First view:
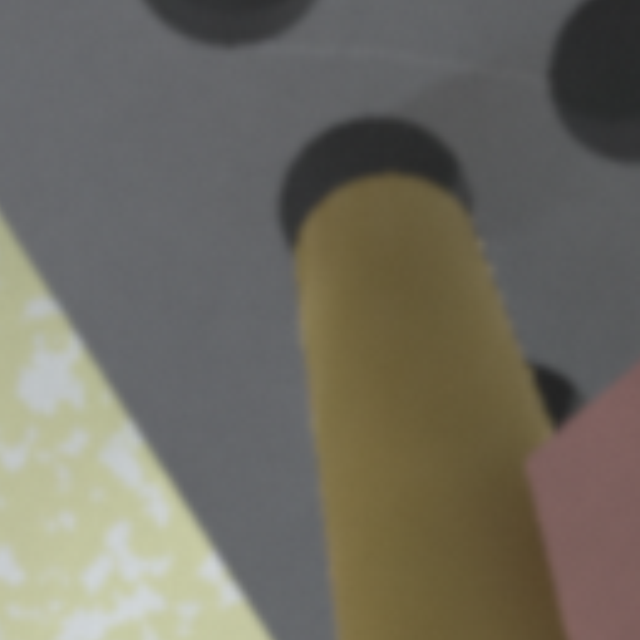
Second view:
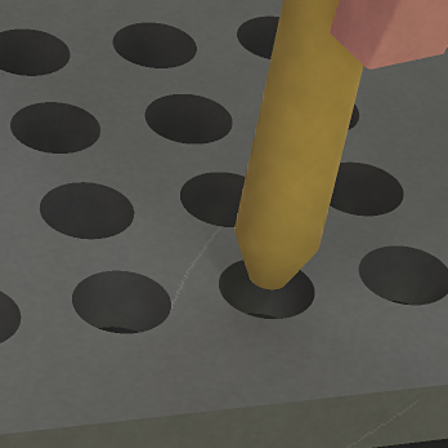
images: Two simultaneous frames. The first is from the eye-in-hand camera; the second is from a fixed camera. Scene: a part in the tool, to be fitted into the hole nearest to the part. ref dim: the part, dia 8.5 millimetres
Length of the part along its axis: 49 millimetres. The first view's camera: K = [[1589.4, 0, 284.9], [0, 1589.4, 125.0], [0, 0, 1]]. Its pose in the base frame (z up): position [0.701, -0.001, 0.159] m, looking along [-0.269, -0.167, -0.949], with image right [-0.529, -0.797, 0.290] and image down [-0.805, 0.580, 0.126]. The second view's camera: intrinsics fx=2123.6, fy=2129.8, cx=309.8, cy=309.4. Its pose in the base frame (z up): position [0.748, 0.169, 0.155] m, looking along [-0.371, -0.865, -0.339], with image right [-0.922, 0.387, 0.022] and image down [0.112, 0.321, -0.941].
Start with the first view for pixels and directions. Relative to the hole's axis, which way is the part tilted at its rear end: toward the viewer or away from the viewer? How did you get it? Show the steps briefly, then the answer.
Tip at (376, 216)
30 mm back along its center line: (471, 606)
If it were straight, that would be at (418, 563)
The difference has a component of 49.7 px away from the viewer
At about 28.12 px/mm, that's 49.7 / 28.12 = 1.8 mm
Its rear end leans asin(1.8 / 30) = 3° that way, so its tip points toward the viewer
=> Away
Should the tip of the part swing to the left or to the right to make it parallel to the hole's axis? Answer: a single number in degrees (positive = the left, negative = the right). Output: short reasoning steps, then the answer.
Tip at (376, 216)
30 mm back along its center line: (471, 606)
If it were straight, that would be at (418, 563)
The difference has a component of 48.2 px to the right
At about 32.51 px/mm, that's 48.2 / 32.51 = 1.5 mm
Its rear end leans asin(1.5 / 30) = 3° that way, so its tip points to the left
=> -3
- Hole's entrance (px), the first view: (375, 208)
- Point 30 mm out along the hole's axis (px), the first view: (415, 542)
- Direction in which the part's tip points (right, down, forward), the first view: [-0.04, -0.35, 0.94]
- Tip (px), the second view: (267, 277)
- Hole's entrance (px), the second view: (266, 288)
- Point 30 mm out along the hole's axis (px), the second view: (307, 28)
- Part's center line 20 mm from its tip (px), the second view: (307, 105)
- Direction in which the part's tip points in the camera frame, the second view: [-0.20, 0.79, 0.58]
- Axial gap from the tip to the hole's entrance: 1.3 mm
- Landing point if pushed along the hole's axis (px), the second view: (266, 287)
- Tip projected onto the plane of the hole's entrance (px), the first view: (375, 207)
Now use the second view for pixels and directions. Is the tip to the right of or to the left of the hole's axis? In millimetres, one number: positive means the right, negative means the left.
-0.1
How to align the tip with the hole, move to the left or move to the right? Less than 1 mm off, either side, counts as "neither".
neither
